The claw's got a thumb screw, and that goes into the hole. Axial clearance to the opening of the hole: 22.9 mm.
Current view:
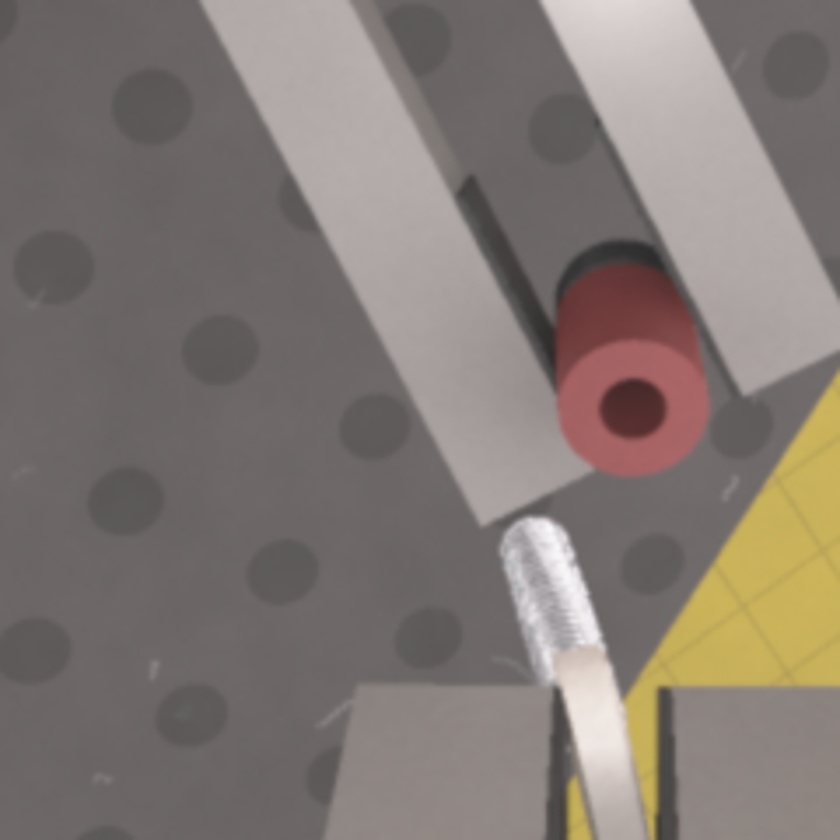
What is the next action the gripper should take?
Tilt the thumb screw's back end 9° left, pivoting on its tip. Move the thumb screw 8.5 mm right and 1.2 mm to the far side. Then guide it straight in.

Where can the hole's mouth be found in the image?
(633, 409)

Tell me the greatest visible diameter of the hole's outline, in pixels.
69 px

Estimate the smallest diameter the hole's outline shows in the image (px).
61 px

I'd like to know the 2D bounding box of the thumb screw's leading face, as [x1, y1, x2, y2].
[501, 515, 565, 572]

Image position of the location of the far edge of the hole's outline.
(634, 439)

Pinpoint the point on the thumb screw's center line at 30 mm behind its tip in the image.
(612, 801)

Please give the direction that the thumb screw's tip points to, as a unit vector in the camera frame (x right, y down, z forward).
[-0.20, -0.34, 0.92]

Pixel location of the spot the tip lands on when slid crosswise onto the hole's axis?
(648, 550)

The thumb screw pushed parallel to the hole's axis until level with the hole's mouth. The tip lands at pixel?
(533, 402)
